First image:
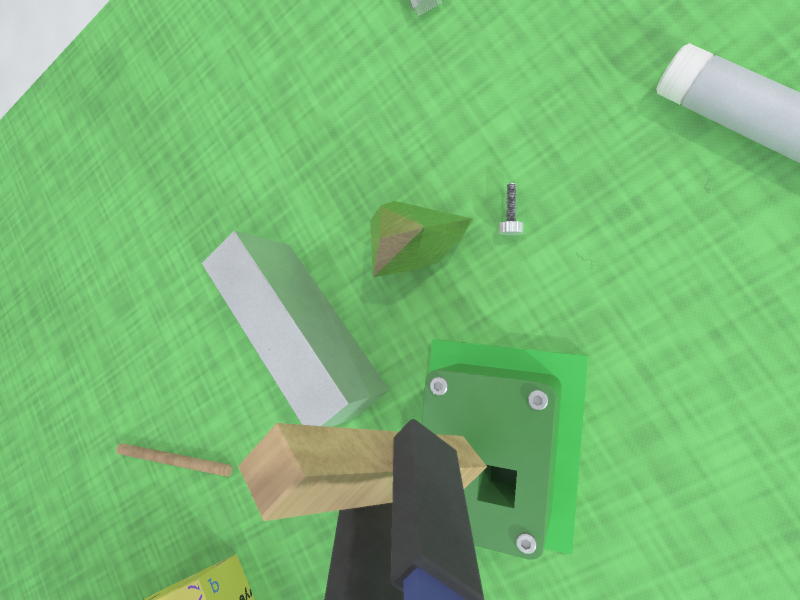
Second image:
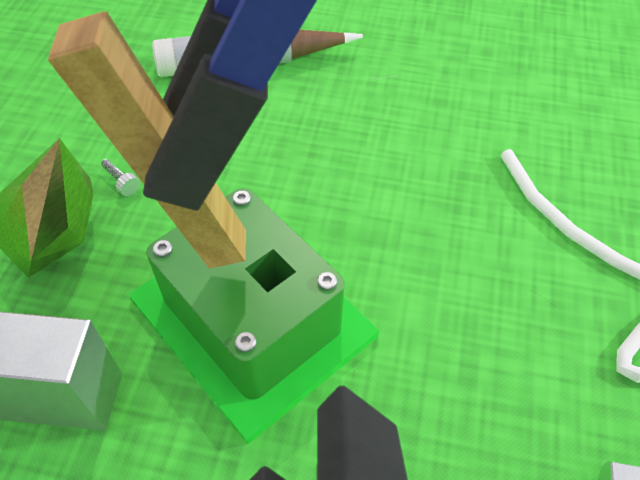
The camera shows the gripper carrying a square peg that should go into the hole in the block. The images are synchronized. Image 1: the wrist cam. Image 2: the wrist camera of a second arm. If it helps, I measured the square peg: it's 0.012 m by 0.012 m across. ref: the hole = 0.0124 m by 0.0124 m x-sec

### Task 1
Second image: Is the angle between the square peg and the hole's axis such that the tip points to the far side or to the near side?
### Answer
near side
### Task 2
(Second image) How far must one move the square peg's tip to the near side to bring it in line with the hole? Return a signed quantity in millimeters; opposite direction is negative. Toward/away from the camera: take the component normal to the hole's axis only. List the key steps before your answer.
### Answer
The second image: tip at (228,250), hole at (270,270)
The first image: tip at (462,463), hole at (496,485)
Let g be the gap along the axis, d the offset away from the second image's camera, and s the offset to the right in the second image
s ≈ -12.4 mm
In the second image it looks 7.7 mm out along the axis: 0.54 g + 0.84 d + 0.04 s = 7.7
In the first image it looks 0.5 mm out along the axis: 0.34 g - 0.94 d + 0.1 s = 0.5
Solving: g = 11.6 mm, d = 2.3 mm
=> 2.3
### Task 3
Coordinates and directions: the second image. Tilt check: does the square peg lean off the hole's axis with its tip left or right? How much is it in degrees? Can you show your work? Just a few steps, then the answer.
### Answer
Tip at (228,250)
50 mm back along its center line: (153,143)
If it were straight, that would be at (207,139)
The difference has a component of 54.6 px left
At about 3.97 px/mm, that's 54.6 / 3.97 = 13.8 mm
Its rear end leans asin(13.8 / 50) = 16° that way, so its tip points right
=> 16 deg right
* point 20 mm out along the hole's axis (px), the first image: (484,505)
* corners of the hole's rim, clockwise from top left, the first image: (480,463), (517,470), (514,508), (476,500)
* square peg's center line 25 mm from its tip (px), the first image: (425,465)
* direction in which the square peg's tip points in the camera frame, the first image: [0.52, 0.25, 0.82]
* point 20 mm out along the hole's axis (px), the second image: (266,234)
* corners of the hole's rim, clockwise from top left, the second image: (244,268), (273,248), (296,271), (267,292)
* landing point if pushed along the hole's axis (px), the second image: (232,270)
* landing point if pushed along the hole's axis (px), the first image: (470,455)
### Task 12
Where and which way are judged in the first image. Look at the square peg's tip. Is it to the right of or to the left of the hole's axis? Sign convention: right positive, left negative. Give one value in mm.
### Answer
-8.7
